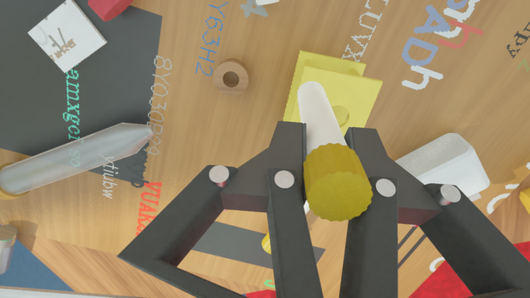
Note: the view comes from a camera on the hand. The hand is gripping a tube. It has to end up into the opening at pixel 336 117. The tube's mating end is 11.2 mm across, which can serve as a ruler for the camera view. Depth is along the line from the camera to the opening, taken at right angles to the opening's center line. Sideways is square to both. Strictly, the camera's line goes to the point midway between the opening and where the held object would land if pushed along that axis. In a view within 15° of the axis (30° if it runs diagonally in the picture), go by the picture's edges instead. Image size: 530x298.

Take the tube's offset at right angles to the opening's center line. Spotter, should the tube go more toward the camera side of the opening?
No
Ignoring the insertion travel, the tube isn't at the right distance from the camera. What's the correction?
Move it farther from the camera.
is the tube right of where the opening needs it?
no
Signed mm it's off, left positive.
7 mm
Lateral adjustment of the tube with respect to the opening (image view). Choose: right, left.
Right
